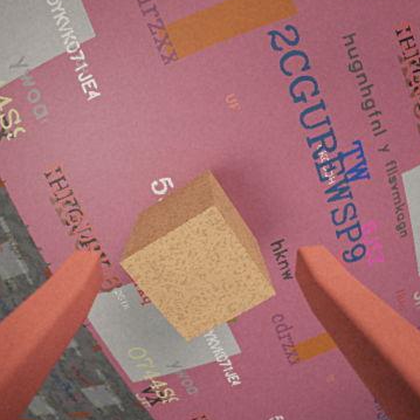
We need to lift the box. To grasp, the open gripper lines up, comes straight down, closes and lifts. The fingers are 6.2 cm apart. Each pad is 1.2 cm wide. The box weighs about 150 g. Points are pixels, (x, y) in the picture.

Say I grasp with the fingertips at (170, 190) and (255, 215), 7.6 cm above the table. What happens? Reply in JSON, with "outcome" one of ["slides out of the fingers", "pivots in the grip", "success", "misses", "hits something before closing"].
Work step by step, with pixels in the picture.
Way in: clear.
The fingers overlap it by 2.0 cm from their tips.
They meet a corner or a slope.
That's too steep for friction to hold.
Answer: {"outcome": "slides out of the fingers"}
